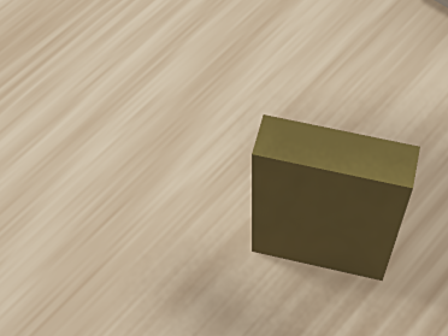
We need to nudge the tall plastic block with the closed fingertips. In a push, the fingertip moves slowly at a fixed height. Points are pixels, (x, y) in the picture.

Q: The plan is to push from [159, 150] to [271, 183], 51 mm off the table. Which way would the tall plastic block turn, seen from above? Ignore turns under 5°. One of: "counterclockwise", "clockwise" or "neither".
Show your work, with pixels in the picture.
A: In the picture, it goes mostly right.
The center of mass is at [327, 204]. Projected to the push's height, it's at [328, 200].
The push's line passes through the center of mass.
Pushing right, through the center of mass, slides it with almost no turn.
Answer: neither
